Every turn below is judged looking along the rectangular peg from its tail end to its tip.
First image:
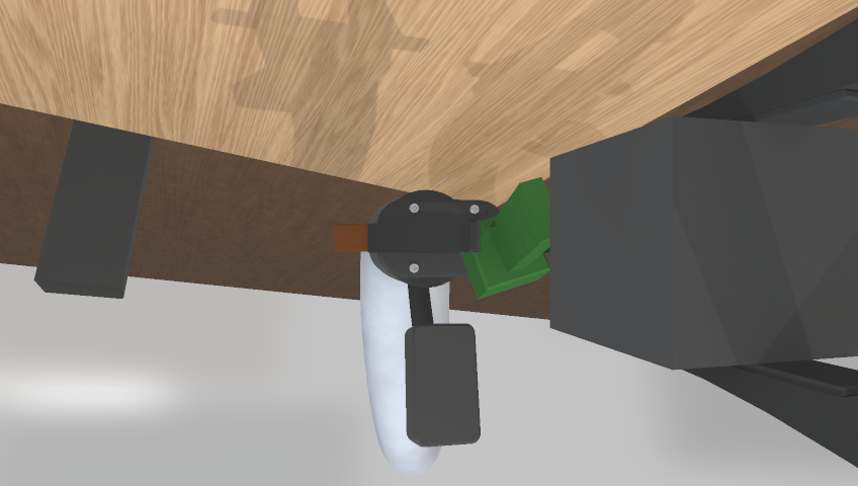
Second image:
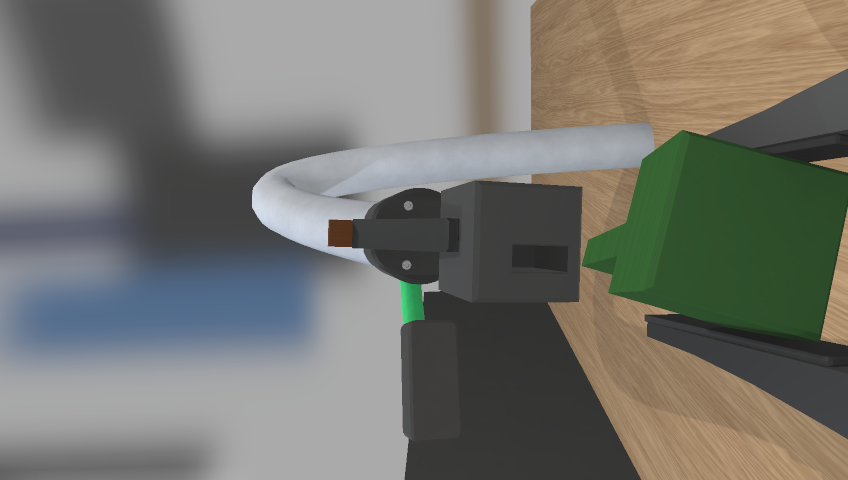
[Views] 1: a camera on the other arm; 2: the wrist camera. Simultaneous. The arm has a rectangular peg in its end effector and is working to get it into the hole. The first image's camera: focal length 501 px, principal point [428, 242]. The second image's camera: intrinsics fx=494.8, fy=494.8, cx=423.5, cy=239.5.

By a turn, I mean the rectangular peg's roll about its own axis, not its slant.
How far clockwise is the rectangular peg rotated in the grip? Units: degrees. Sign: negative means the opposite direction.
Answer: 15
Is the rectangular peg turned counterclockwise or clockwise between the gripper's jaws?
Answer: clockwise
